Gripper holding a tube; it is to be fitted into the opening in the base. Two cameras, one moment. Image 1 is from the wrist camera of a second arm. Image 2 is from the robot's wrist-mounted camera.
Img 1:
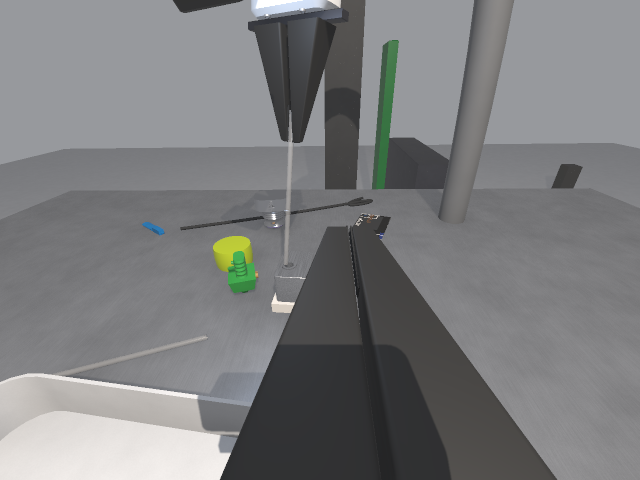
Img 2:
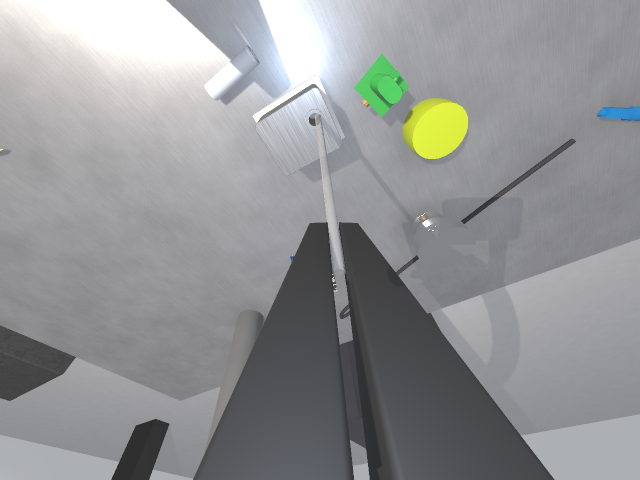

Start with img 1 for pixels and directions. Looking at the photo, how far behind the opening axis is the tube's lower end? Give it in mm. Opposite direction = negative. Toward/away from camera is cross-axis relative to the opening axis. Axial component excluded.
-0.1
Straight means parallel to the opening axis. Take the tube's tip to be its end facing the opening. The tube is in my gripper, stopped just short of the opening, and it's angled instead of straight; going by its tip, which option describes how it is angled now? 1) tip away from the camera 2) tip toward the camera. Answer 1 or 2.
2
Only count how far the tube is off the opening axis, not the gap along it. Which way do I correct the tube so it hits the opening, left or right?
right
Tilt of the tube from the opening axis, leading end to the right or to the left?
Left
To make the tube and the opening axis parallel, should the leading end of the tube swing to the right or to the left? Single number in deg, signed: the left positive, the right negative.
-7
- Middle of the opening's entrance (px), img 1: (289, 264)
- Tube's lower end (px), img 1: (285, 263)
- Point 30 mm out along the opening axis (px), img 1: (287, 240)
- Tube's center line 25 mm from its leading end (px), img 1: (286, 241)
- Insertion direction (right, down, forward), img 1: [0.02, 0.87, 0.49]
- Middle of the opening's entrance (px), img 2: (314, 119)
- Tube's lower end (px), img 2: (318, 116)
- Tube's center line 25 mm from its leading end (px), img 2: (319, 130)
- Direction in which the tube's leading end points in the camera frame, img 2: [-0.02, -0.72, 0.69]
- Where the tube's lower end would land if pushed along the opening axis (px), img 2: (317, 116)
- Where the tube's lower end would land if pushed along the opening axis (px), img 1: (285, 265)
